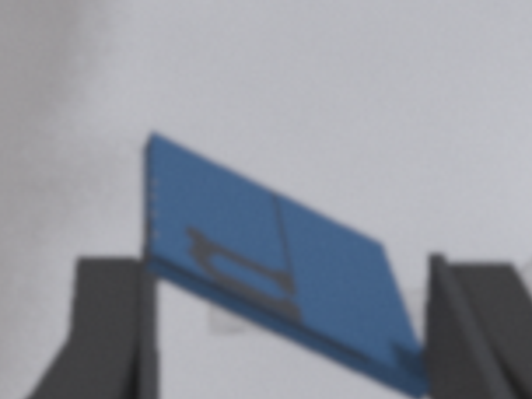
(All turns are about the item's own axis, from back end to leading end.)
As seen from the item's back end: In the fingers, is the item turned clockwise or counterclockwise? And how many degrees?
Clockwise, 26°
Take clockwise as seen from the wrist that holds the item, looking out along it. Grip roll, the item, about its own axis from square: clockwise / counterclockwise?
Clockwise
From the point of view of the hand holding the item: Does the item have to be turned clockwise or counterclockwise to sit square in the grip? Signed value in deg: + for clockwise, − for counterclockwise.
-26
